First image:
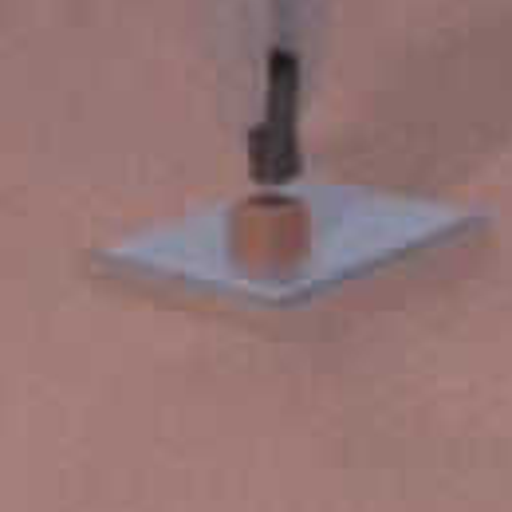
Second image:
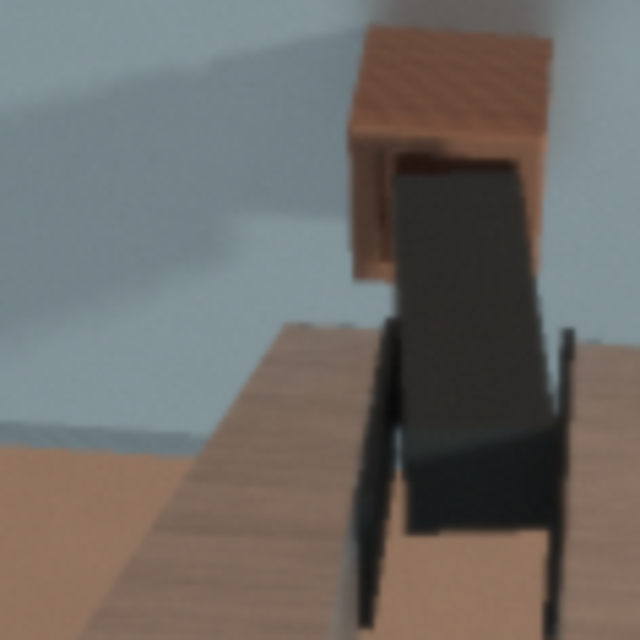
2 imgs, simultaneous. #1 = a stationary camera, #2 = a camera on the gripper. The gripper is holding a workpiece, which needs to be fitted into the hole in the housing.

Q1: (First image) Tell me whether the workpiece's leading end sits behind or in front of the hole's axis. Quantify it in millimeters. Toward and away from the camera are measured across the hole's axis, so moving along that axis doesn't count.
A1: in front, 3.7 mm

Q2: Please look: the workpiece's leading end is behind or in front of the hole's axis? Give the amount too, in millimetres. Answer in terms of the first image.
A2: in front, 3.7 mm

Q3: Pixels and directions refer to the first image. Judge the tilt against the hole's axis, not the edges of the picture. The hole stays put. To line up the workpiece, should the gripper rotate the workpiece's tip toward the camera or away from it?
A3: Rotate the tip 6° toward the camera.

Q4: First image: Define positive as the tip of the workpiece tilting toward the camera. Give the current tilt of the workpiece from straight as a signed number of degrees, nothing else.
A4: -6

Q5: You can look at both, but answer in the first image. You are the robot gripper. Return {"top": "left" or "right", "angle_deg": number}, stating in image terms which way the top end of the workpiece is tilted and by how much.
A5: {"top": "left", "angle_deg": 5}

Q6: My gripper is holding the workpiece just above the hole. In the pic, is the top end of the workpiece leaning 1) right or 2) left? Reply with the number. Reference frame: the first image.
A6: 2

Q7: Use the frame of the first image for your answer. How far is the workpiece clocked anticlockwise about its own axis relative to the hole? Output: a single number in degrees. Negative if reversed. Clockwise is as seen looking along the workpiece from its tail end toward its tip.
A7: 0
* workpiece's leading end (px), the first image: (276,178)
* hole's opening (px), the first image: (267,200)
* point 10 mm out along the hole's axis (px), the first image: (267,163)
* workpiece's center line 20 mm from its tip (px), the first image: (269,106)
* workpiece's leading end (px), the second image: (455,226)
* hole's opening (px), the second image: (445,214)
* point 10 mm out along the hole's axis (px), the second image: (434,294)
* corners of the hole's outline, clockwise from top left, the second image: (375,152), (516,162), (511,273), (377,264)
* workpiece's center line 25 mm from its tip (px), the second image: (477,458)
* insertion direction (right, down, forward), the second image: [0.03, -0.69, 0.72]
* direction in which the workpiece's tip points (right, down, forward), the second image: [-0.11, -0.69, 0.71]
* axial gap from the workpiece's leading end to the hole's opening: 7.0 mm
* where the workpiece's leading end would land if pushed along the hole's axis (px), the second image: (462,172)
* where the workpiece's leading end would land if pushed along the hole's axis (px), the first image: (276,204)
